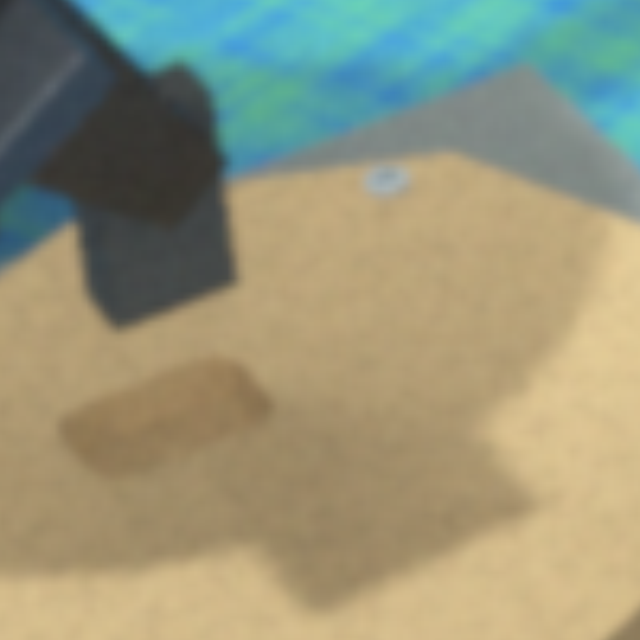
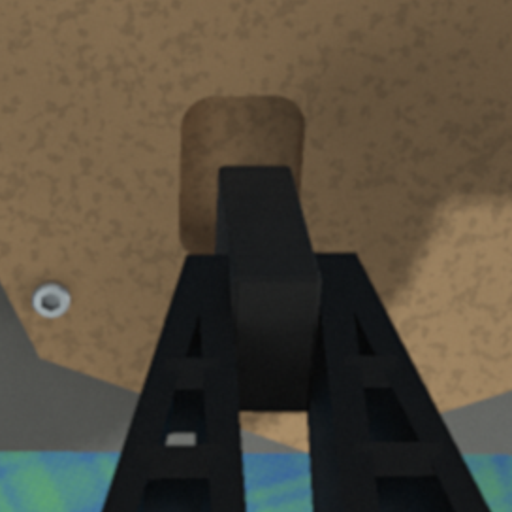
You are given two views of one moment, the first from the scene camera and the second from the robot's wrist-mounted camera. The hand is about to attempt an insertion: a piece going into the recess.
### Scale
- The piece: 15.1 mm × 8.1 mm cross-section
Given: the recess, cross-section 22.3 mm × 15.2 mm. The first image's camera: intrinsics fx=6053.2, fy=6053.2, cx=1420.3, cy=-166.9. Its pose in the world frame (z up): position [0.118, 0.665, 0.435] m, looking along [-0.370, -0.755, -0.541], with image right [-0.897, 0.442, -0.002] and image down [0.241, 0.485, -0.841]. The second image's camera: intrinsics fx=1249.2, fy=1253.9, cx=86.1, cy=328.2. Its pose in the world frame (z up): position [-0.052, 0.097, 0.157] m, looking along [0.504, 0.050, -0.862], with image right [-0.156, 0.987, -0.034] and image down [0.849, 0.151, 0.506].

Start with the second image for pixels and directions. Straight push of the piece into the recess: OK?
Yes. It's lined up and straight, so push it straight in.
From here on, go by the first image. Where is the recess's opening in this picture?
[166, 417]
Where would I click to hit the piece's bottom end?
[163, 293]
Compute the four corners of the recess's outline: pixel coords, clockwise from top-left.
[45, 419], [225, 347], [287, 414], [105, 488]
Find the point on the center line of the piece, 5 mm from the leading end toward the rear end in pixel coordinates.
[158, 257]
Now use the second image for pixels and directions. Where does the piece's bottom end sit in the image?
[251, 226]
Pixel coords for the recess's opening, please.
[240, 181]
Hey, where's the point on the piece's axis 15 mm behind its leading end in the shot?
[262, 289]
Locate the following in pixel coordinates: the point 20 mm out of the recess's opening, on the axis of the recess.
[253, 253]
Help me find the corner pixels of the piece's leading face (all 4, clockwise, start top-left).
[221, 167], [286, 167], [279, 281], [217, 281]
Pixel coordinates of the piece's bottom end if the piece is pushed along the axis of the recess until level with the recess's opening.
[240, 168]
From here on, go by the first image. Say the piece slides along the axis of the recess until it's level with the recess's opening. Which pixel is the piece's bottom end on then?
[180, 411]
